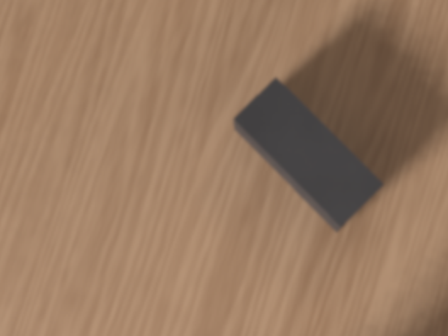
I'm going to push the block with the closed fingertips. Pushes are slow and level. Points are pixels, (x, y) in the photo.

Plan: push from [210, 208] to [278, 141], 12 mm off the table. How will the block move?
It slides, and turns clockwise by about 25° (seen from above).
